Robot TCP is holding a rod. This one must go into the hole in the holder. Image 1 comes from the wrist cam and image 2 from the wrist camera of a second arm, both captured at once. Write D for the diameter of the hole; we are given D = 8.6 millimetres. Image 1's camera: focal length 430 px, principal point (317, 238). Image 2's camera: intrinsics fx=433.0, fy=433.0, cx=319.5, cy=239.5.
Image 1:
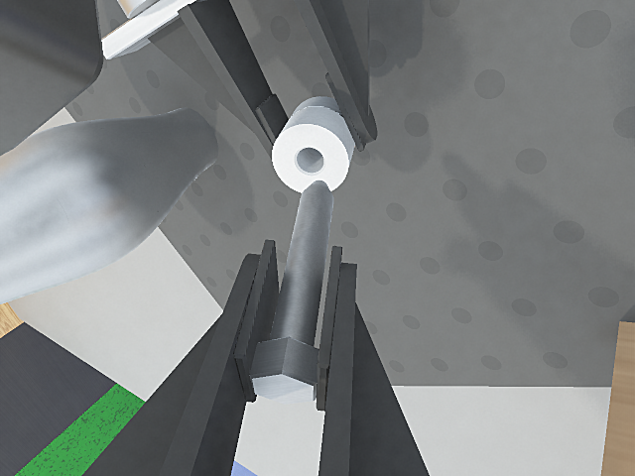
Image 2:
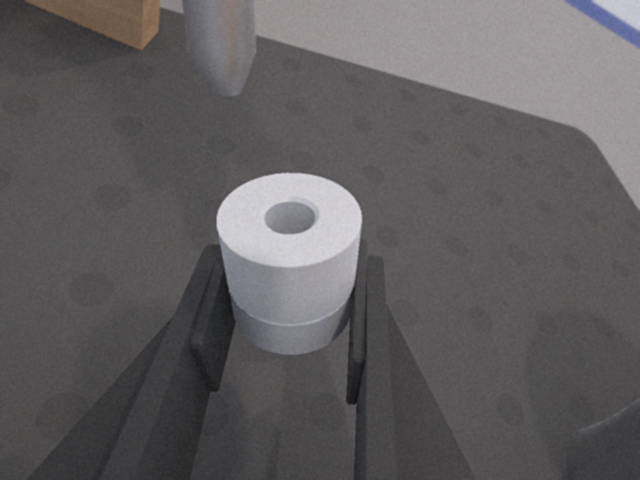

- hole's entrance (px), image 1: (309, 161)
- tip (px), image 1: (319, 186)
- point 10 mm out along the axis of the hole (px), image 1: (302, 177)
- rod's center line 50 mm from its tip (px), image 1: (288, 363)
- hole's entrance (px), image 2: (289, 214)
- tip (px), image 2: (225, 91)
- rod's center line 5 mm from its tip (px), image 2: (222, 51)
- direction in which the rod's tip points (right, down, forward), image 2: [-0.04, 0.83, 0.55]
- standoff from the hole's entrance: 20.9 mm
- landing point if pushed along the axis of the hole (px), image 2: (241, 212)
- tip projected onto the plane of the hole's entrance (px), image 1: (332, 151)
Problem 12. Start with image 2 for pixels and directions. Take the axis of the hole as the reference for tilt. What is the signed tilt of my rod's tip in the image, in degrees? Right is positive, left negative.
-3°
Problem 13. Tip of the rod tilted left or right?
Left
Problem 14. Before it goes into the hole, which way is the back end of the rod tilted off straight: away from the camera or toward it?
The back end is tilted 9° away from the camera.
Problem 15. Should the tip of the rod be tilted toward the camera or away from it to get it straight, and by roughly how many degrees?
Away from the camera, 9°
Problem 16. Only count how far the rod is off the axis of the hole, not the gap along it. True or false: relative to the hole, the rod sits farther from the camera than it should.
True
